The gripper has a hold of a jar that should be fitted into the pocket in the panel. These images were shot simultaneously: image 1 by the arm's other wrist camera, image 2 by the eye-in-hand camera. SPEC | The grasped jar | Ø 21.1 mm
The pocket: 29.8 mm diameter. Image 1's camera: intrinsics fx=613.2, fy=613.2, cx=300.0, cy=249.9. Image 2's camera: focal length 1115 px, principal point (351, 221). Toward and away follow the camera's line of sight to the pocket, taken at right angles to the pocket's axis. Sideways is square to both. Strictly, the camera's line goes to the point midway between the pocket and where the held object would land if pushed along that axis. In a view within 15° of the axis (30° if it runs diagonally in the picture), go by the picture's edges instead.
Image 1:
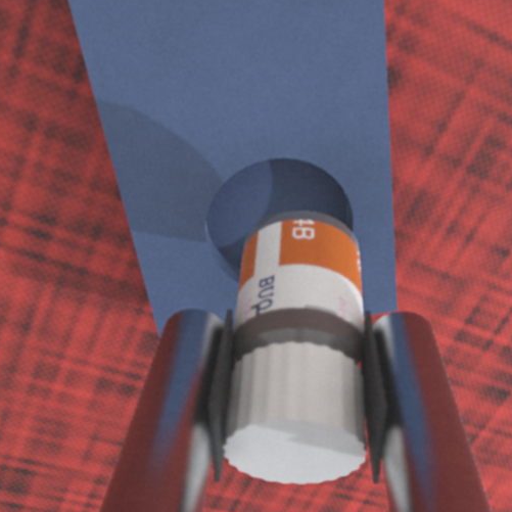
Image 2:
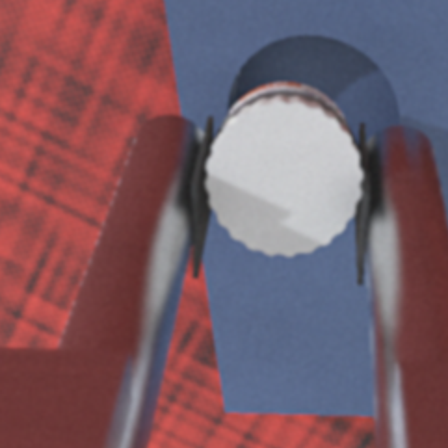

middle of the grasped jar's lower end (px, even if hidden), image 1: (301, 244)
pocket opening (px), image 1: (280, 229)
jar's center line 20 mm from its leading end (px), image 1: (298, 332)
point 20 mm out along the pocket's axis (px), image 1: (292, 278)
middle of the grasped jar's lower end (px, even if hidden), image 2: (286, 146)
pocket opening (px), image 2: (313, 118)
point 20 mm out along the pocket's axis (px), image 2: (293, 168)
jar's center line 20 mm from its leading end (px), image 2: (285, 160)
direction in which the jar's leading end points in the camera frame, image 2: [-0.05, -0.17, 0.98]
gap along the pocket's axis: 9.6 mm
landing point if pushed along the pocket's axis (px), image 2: (295, 122)
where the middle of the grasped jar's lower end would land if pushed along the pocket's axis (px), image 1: (295, 223)
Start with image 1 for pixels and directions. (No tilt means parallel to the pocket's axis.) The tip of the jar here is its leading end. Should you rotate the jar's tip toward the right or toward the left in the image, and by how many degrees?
Toward the left, 13°
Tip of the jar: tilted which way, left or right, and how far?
13° to the right
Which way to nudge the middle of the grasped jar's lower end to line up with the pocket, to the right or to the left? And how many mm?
3.2 mm left
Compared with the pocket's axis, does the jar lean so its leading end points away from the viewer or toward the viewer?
toward
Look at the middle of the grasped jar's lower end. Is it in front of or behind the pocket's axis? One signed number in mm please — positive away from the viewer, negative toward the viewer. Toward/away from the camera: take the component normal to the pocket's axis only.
-0.4
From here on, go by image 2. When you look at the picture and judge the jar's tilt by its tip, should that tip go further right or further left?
The tip should go further right.
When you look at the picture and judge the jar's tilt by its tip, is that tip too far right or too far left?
The tip is too far left.
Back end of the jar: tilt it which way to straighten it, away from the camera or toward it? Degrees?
Away from the camera, 21°
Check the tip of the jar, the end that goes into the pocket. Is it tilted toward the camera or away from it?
Away from it
